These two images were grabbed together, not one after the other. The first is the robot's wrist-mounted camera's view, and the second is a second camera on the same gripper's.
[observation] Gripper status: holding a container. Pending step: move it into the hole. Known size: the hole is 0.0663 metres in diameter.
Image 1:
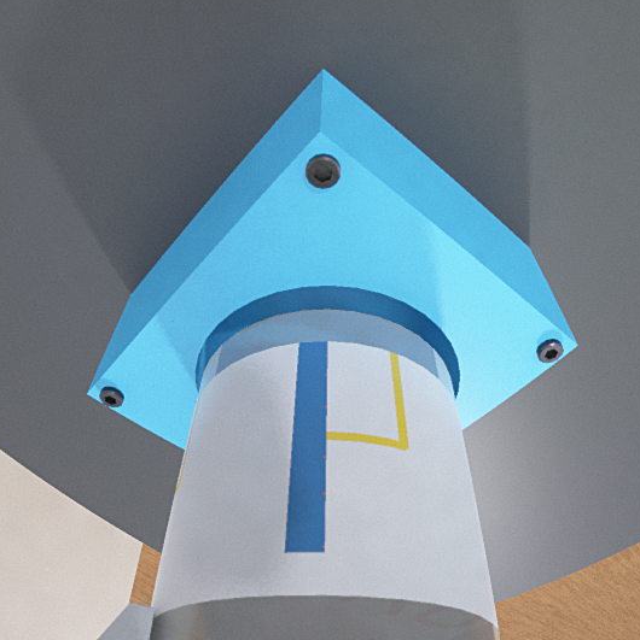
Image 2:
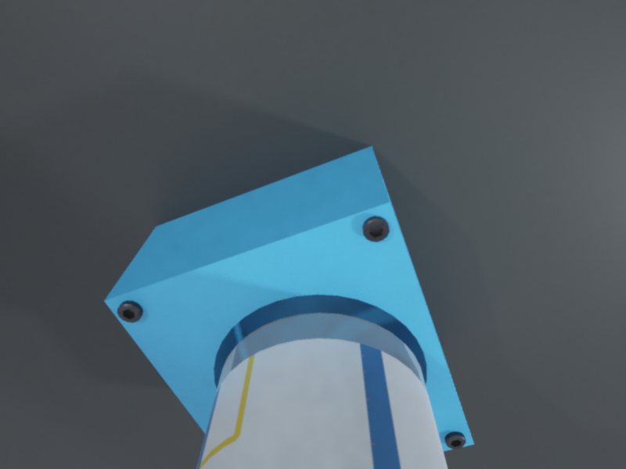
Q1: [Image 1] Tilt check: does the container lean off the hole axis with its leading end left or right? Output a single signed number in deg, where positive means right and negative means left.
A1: 0
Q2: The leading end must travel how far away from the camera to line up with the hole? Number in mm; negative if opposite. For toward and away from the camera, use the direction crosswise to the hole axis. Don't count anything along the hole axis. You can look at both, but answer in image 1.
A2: -0.7
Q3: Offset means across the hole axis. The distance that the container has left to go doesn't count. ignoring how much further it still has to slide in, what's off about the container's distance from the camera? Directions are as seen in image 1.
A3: it's too far
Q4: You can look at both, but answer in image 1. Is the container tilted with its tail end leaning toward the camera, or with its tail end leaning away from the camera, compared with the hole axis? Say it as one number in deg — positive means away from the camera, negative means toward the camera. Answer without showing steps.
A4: 0
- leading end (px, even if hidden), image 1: (326, 400)
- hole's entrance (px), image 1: (327, 391)
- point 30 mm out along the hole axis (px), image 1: (326, 490)
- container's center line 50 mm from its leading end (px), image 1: (323, 585)
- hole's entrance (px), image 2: (320, 380)
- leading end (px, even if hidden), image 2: (321, 388)
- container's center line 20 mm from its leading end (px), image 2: (321, 446)
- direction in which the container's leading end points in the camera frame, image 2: [0.02, -0.48, 0.88]
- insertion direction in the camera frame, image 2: [0.02, -0.48, 0.88]
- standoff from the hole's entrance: 2.5 mm
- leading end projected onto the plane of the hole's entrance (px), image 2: (321, 382)
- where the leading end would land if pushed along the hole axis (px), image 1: (326, 393)
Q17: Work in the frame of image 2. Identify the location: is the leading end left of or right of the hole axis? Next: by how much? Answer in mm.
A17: right, 0.5 mm
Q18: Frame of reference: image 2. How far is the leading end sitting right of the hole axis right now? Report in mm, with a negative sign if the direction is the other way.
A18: 0.5
